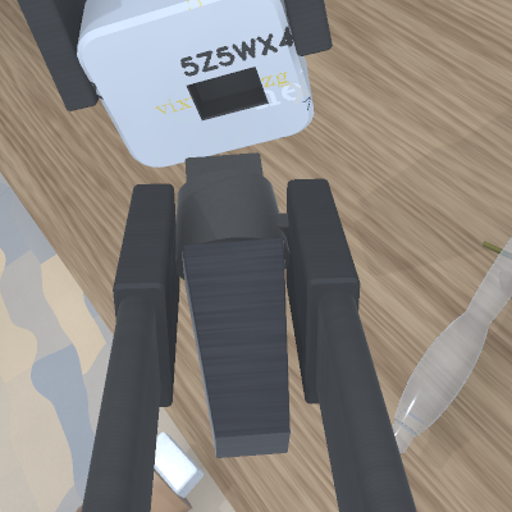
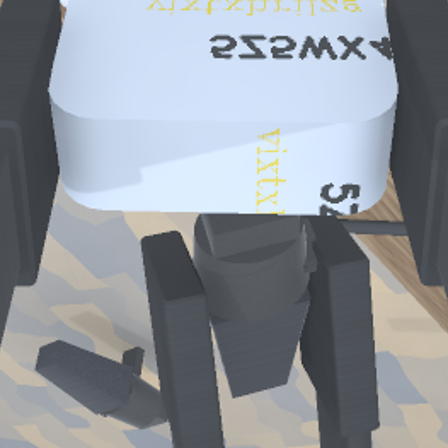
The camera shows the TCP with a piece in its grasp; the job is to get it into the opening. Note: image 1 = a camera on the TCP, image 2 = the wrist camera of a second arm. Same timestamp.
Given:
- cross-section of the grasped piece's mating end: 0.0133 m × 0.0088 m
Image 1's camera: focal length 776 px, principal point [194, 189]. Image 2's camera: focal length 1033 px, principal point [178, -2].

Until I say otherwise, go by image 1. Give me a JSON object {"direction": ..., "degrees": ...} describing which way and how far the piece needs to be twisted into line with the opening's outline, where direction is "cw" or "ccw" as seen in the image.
{"direction": "ccw", "degrees": 17}
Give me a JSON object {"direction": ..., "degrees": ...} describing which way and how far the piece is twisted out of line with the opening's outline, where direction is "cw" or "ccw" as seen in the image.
{"direction": "cw", "degrees": 17}
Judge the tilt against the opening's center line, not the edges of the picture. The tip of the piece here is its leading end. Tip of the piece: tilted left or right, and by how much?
Left by 3°
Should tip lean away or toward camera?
away
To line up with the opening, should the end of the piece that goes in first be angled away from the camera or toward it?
away
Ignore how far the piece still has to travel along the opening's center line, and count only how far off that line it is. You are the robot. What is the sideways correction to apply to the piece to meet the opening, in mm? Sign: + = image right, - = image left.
+1.5 mm
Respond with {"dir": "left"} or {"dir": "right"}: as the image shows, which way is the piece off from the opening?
{"dir": "left"}
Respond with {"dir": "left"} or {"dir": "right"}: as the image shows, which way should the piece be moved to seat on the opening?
{"dir": "right"}
